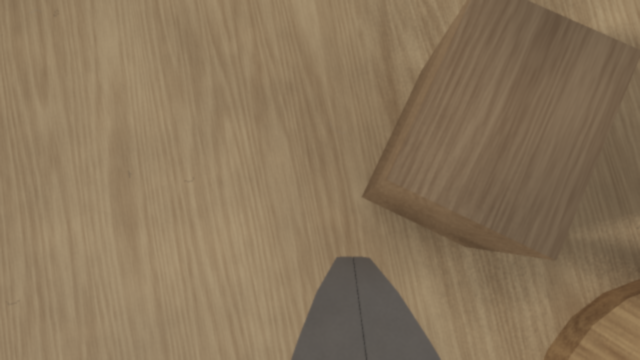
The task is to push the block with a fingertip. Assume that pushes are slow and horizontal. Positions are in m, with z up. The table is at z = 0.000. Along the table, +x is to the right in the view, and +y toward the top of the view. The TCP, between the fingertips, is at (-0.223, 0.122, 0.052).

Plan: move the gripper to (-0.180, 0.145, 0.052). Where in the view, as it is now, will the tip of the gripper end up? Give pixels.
(486, 193)

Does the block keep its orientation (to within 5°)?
No

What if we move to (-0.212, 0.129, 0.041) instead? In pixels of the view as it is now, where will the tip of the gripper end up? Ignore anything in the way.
(381, 242)

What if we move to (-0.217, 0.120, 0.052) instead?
(371, 271)

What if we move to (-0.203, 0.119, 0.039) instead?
(408, 269)

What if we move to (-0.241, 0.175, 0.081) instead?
(291, 66)
